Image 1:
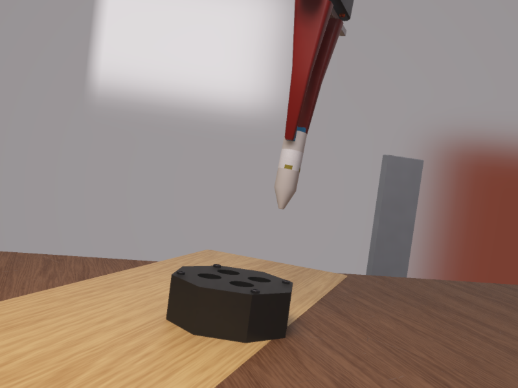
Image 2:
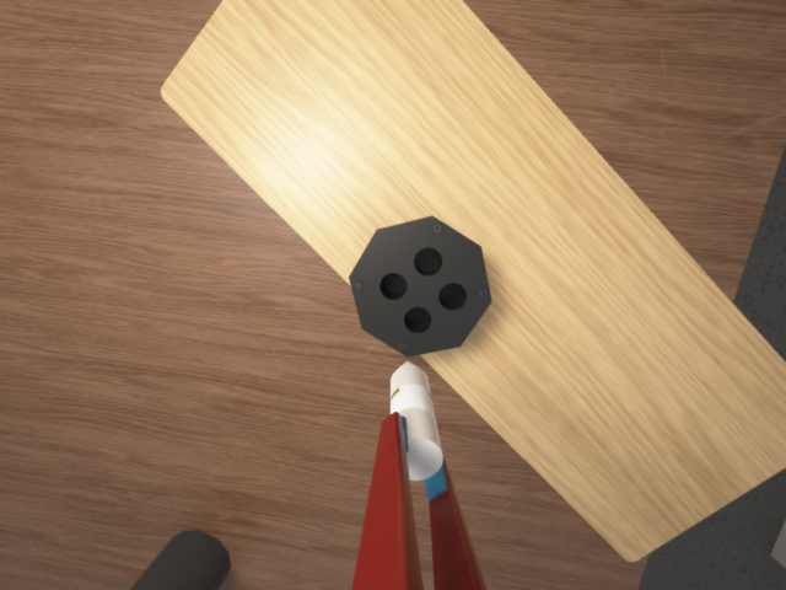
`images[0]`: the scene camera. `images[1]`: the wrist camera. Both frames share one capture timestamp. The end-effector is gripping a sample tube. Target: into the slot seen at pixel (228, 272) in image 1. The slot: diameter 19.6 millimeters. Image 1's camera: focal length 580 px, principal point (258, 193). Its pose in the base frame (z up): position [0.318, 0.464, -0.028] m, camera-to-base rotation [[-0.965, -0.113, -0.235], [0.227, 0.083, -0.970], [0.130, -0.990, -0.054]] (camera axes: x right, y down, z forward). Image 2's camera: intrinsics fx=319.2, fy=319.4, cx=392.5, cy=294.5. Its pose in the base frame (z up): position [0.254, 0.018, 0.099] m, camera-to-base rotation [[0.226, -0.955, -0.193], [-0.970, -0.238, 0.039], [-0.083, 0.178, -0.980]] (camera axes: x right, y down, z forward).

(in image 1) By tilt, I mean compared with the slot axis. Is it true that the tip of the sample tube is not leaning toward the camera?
No
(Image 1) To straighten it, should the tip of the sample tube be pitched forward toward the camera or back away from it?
The tip should be pitched back away from the camera.
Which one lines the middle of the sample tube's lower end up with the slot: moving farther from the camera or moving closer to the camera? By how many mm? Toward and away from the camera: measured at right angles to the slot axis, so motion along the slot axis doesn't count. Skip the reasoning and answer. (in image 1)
farther, 13.7 mm
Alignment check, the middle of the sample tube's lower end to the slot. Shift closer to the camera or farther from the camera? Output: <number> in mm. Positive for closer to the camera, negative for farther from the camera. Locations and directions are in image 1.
-13.7
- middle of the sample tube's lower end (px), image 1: (281, 208)
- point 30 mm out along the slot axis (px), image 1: (232, 237)
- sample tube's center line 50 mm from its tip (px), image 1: (292, 149)
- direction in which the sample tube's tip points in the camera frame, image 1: [-0.19, 0.98, -0.07]
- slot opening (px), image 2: (452, 296)
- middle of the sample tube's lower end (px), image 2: (408, 365)
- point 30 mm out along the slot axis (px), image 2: (457, 305)
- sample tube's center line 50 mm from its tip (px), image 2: (413, 430)
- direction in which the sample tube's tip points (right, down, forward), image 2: [0.00, -0.29, 0.96]
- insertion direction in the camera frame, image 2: [0.08, -0.18, 0.98]
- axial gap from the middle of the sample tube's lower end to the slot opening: 60.5 mm
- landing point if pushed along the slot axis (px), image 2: (411, 332)
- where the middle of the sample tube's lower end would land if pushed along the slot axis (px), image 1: (271, 281)
